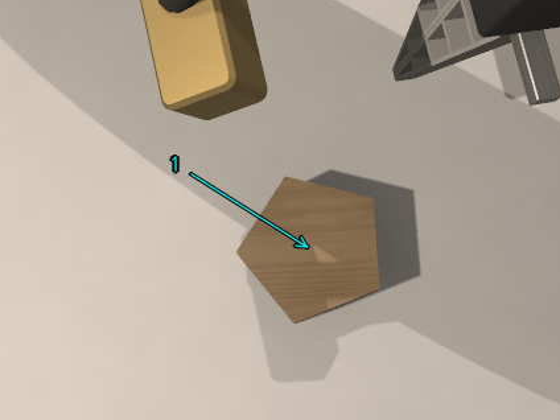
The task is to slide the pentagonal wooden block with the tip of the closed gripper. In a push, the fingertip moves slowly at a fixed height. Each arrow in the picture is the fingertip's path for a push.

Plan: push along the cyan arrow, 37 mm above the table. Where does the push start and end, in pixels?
From [190, 173] to [307, 246]

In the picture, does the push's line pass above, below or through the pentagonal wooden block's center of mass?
Through it

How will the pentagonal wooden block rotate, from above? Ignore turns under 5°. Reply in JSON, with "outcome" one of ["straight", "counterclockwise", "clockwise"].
{"outcome": "straight"}
